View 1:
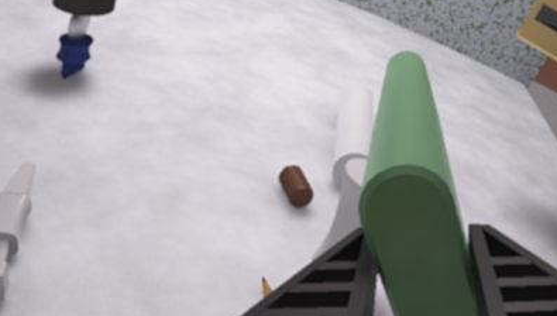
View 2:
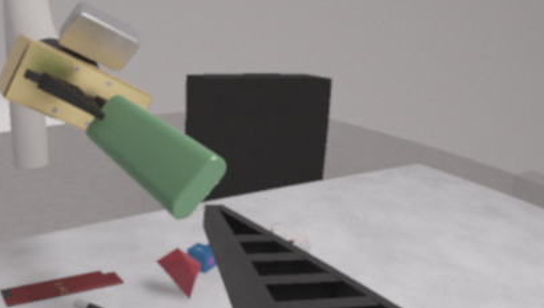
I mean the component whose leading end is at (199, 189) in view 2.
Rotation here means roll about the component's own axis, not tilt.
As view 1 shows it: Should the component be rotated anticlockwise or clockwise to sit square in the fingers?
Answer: clockwise
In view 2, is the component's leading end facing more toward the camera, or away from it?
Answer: toward
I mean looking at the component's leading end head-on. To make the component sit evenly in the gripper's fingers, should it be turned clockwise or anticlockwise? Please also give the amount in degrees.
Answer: 13 deg anticlockwise
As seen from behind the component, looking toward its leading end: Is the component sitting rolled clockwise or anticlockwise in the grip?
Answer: anticlockwise
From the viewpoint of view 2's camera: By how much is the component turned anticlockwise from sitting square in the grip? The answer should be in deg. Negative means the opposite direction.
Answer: -13
